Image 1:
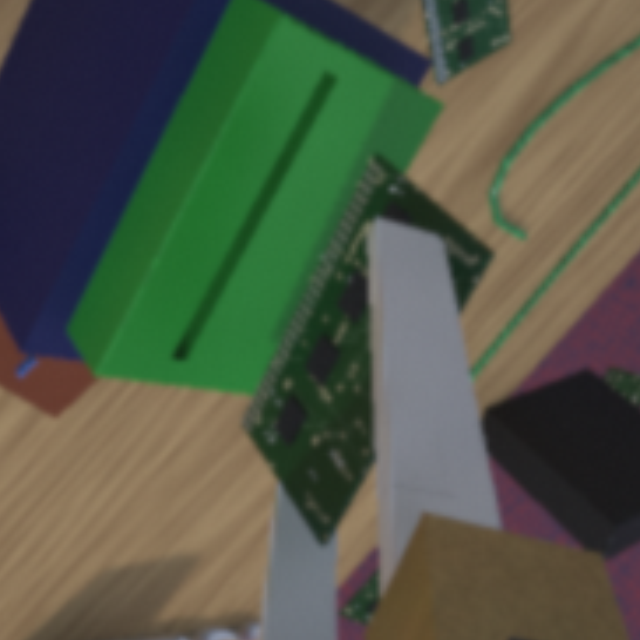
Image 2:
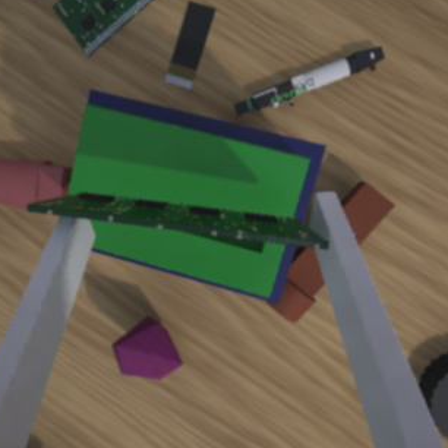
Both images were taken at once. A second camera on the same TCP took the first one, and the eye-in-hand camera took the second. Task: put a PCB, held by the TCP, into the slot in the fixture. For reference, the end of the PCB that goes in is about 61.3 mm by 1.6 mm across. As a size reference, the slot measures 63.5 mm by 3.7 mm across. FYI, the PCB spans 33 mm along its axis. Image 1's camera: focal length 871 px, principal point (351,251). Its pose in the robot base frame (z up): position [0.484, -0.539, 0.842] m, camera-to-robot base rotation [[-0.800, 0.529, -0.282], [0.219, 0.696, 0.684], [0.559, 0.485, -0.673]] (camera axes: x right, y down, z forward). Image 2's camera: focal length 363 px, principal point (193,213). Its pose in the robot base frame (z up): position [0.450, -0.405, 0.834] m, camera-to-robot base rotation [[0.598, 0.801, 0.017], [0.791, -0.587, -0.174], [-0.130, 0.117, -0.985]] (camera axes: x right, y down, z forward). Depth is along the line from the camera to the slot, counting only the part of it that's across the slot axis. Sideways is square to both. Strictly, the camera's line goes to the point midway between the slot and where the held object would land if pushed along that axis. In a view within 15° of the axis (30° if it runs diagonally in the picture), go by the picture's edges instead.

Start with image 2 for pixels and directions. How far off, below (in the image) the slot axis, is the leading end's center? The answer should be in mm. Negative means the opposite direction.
-6.7

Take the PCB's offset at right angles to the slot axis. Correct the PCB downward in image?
Yes

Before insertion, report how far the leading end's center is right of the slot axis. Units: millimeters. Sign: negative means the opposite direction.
+8.1

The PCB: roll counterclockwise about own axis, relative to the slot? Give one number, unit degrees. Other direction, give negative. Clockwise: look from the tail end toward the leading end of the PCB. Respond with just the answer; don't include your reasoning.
+7.4

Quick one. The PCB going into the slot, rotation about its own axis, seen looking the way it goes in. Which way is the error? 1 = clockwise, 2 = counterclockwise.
2

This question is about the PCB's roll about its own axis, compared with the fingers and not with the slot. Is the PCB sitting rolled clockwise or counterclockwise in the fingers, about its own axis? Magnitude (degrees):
Clockwise, 9.4°

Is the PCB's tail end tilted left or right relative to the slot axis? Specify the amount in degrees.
Right, 3.5°

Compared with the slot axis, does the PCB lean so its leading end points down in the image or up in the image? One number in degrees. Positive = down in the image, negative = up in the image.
-1.1

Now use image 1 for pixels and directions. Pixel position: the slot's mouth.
(251,222)

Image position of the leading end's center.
(305,295)

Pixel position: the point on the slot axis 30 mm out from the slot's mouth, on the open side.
(337,306)

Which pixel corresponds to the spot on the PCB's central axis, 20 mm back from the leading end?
(361,362)

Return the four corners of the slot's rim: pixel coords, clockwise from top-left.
(324,70), (338,77), (185,361), (170,358)

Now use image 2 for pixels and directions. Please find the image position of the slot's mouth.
(169,222)

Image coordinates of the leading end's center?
(188,207)

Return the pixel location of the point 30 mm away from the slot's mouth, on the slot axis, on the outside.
(146,239)

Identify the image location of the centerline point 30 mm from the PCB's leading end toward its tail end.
(176,224)

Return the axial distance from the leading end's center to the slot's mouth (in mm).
13.8 mm

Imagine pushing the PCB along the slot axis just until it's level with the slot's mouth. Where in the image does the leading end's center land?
(194,202)

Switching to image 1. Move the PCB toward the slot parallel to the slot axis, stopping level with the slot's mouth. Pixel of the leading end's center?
(269,259)
